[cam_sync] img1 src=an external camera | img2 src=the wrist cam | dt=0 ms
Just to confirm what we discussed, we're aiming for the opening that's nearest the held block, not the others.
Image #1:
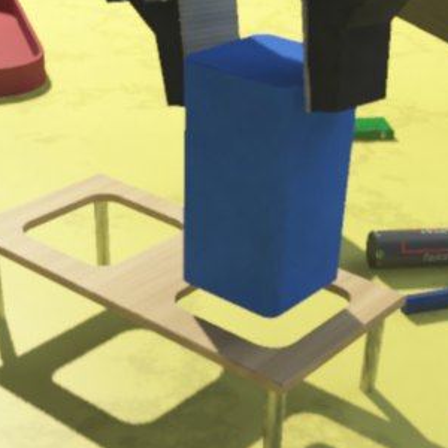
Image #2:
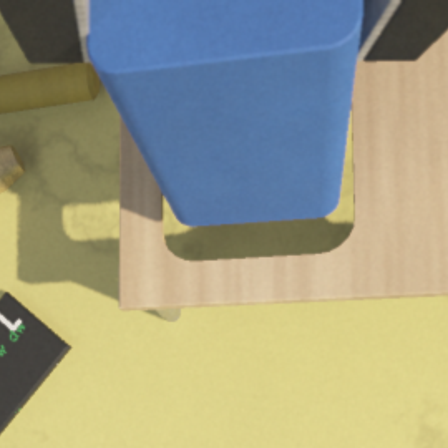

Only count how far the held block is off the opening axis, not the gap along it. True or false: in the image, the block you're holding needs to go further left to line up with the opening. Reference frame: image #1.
False

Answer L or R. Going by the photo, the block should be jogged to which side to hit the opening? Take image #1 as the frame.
R

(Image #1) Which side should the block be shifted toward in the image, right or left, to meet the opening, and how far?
Right, 1 mm

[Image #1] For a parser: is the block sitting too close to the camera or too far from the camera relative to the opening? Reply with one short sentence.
It is too close to the camera.

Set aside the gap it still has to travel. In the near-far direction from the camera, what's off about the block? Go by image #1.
It's too near the camera.
